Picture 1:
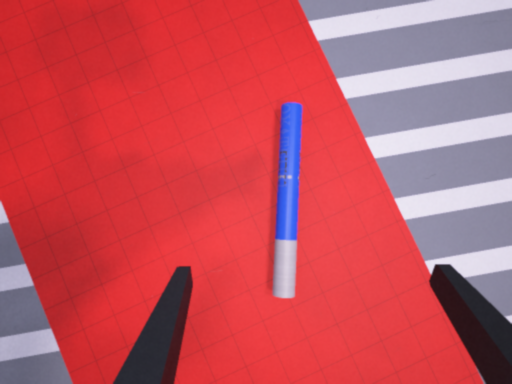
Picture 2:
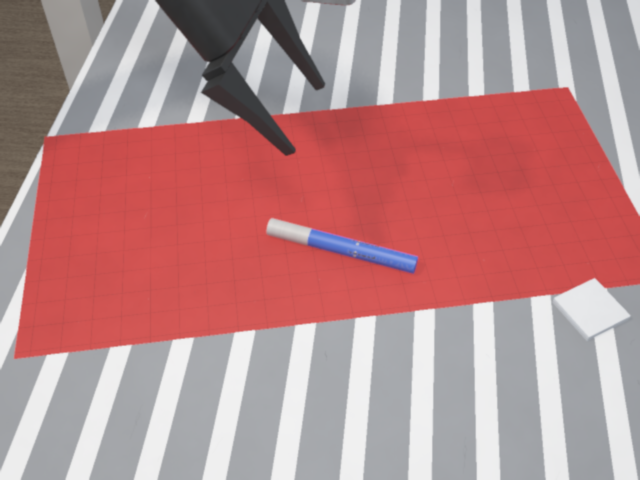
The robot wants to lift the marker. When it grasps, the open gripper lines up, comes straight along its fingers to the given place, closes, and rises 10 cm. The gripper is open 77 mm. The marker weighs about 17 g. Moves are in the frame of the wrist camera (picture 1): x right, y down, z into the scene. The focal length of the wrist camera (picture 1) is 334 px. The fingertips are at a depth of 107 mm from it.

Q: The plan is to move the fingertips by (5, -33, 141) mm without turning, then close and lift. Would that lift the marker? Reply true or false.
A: true

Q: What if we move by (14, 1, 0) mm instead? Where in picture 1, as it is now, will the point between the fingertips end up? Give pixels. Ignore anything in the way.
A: (355, 275)
